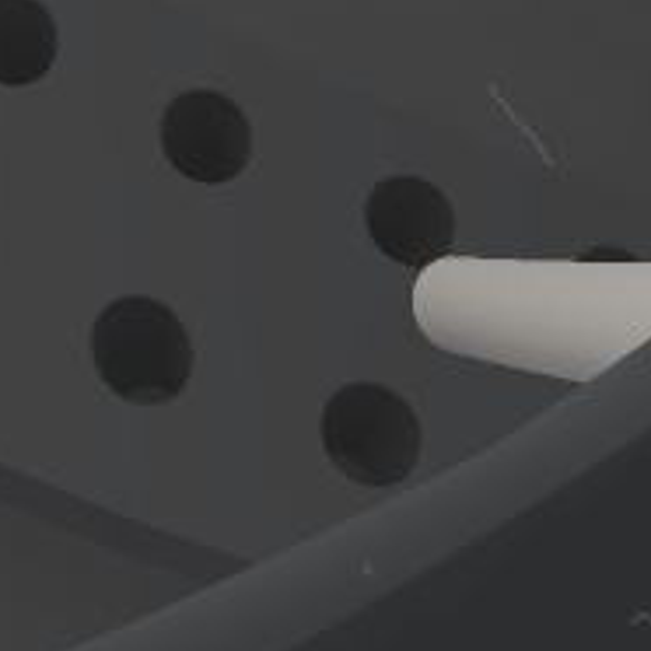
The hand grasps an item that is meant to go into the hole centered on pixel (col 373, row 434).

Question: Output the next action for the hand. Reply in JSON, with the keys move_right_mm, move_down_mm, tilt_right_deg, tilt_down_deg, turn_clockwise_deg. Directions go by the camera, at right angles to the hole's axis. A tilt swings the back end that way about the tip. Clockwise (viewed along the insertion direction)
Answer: {"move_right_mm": -1.6, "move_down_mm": 11.9, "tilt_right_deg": -16, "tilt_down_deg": -14, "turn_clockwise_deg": 0}
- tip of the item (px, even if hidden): (453, 304)
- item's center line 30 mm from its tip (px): (585, 322)
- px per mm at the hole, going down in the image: 8.7
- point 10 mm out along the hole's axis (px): (386, 413)
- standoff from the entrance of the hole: 15.8 mm
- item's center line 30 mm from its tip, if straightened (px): (533, 184)
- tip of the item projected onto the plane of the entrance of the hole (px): (425, 348)
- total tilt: 21 deg
